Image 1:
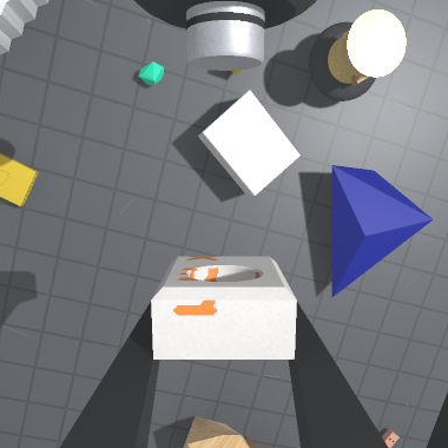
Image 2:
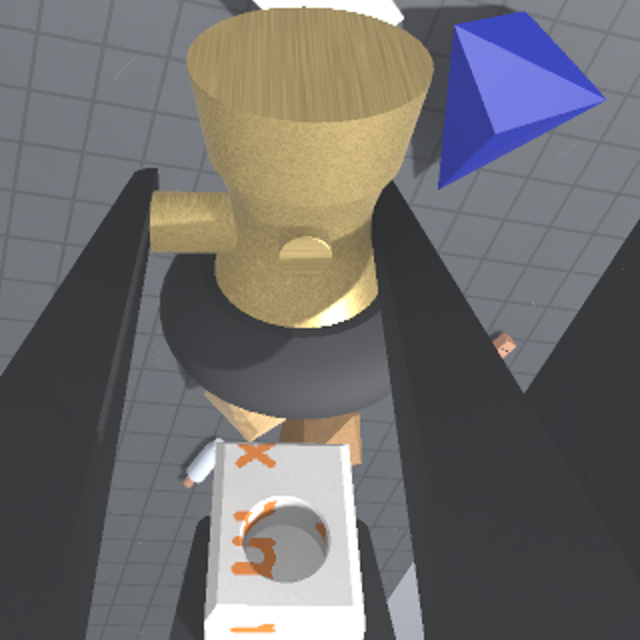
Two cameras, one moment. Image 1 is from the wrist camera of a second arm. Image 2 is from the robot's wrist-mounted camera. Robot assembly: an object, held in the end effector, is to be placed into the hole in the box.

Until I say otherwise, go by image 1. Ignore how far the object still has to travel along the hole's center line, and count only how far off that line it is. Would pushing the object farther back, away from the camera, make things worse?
Yes
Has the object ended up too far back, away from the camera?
Yes
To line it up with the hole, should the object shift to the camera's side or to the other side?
the camera's side
